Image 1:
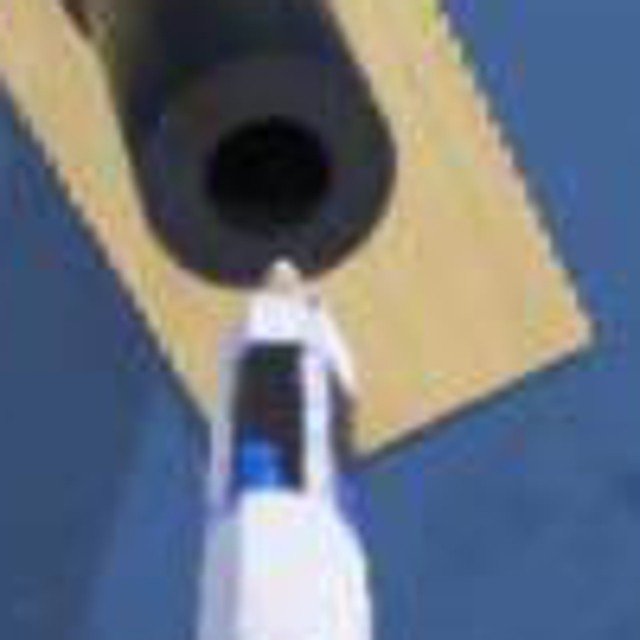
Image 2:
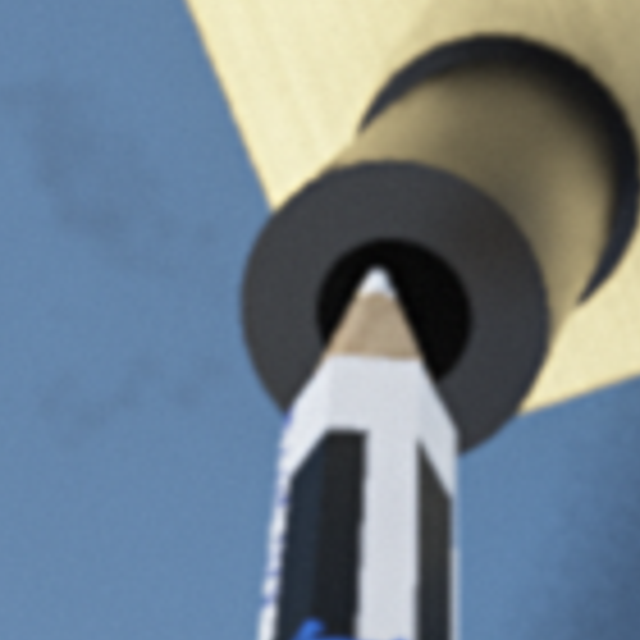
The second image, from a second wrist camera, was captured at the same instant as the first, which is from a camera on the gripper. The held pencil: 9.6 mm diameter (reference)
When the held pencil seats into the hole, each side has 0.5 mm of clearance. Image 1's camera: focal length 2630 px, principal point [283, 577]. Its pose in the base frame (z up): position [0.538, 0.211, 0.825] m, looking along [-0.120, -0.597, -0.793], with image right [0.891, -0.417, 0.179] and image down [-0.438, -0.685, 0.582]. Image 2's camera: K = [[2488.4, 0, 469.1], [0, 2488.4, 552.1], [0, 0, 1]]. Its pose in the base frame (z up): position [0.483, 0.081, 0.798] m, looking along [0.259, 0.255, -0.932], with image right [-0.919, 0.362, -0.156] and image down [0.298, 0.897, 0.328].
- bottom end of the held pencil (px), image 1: [283, 267]
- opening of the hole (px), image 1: [268, 177]
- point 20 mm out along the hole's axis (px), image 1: [315, 302]
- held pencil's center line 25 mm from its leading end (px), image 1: [283, 381]
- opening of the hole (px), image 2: [393, 316]
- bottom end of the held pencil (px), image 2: [377, 278]
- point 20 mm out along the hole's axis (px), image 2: [331, 397]
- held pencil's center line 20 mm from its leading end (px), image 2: [369, 427]
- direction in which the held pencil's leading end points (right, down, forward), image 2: [-0.01, -0.52, 0.86]
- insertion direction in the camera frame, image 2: [0.16, -0.33, 0.93]
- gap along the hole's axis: 7 mm
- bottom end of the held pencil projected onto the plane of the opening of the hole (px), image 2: [397, 254]
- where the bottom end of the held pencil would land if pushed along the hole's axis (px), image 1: [268, 224]
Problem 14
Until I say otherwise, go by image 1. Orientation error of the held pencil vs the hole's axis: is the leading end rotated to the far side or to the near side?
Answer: far side
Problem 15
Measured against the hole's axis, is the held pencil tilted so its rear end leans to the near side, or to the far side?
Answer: near side
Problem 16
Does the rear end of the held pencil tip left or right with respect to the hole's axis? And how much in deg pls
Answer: 6.2 degrees left
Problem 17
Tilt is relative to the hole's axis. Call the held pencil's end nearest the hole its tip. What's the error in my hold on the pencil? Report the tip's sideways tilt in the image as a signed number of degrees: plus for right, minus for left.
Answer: 6.2°
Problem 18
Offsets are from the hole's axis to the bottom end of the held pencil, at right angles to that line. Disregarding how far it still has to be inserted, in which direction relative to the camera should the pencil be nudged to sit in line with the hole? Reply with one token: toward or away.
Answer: toward
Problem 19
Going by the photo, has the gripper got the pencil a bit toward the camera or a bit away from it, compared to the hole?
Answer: A bit away from the camera, 4 mm.
